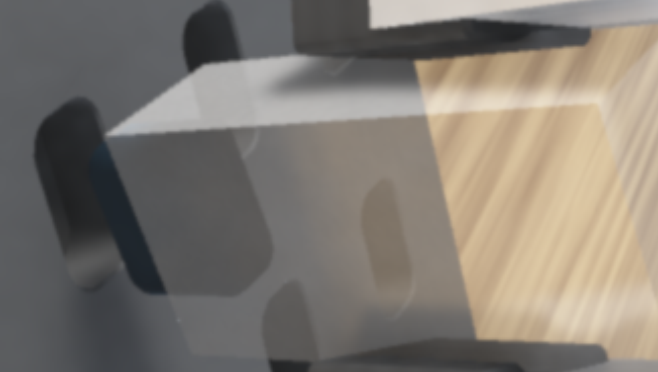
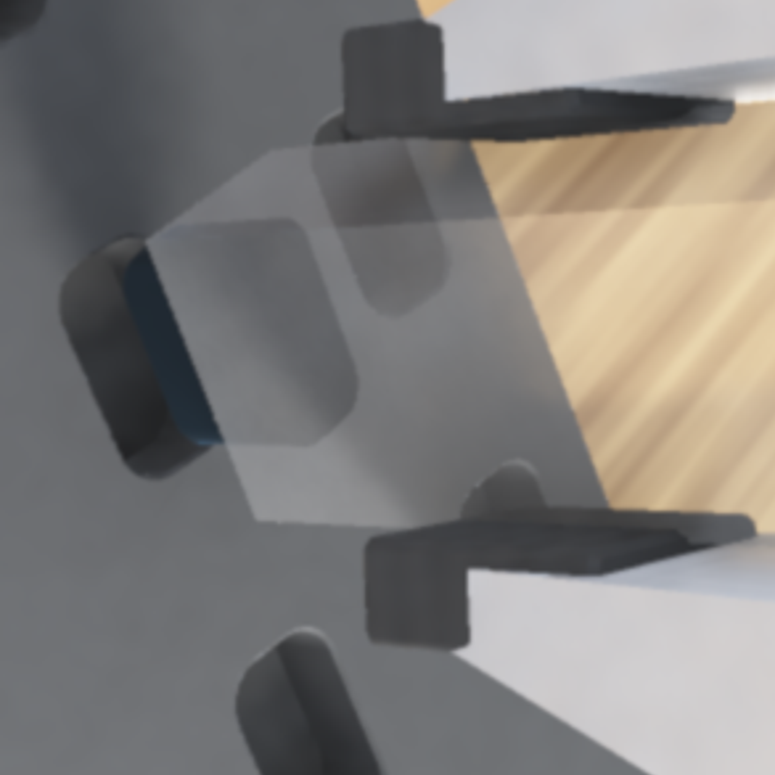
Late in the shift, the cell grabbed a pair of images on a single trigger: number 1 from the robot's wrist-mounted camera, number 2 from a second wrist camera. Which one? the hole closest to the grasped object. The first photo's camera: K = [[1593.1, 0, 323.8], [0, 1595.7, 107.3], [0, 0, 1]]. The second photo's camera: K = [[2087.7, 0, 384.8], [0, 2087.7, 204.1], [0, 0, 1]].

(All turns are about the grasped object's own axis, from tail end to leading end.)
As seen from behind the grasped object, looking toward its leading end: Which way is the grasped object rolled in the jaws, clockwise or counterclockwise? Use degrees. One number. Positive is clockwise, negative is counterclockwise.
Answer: -26
